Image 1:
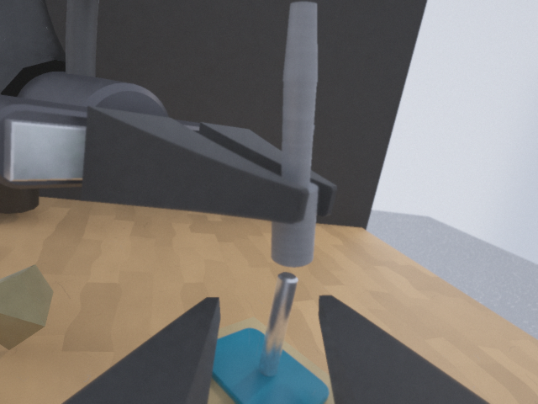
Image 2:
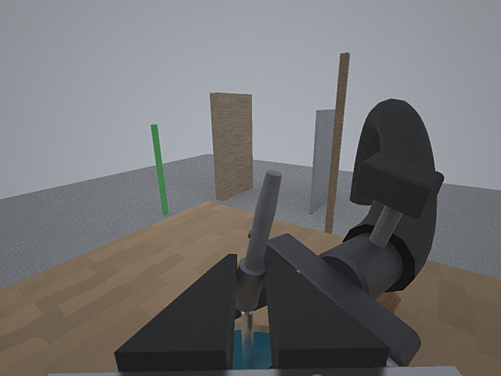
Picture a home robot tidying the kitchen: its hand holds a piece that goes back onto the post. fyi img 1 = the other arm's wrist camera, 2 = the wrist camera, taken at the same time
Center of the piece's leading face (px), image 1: (292, 257)
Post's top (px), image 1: (288, 275)
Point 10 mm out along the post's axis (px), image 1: (294, 247)
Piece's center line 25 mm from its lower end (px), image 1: (295, 185)
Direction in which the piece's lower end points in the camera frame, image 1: [-0.02, 0.94, 0.34]
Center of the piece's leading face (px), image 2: (244, 301)
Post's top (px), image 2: (247, 309)
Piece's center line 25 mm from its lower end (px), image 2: (252, 264)
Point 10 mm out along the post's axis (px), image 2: (246, 294)
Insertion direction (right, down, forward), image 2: [0.01, 0.95, 0.31]
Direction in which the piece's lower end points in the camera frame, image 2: [-0.18, 0.91, 0.37]
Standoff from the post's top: 6.0 mm
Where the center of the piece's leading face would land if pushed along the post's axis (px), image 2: (244, 310)
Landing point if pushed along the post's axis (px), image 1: (288, 273)
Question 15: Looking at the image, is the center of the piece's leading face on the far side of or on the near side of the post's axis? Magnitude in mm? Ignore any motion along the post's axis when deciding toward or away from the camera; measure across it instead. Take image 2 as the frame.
0.9 mm to the near side
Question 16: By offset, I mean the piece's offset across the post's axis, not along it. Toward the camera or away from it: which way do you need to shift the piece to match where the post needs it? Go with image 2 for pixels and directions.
Away
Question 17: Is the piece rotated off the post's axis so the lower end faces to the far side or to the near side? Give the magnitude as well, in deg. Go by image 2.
4.2° to the far side
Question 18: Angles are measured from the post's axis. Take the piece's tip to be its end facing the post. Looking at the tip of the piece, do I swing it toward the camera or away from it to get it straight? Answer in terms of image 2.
Toward
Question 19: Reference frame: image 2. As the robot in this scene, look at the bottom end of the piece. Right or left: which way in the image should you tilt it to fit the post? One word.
right
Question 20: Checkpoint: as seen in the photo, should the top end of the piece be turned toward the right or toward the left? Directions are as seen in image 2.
left
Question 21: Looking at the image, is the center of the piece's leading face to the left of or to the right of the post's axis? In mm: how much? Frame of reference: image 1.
0.2 mm left
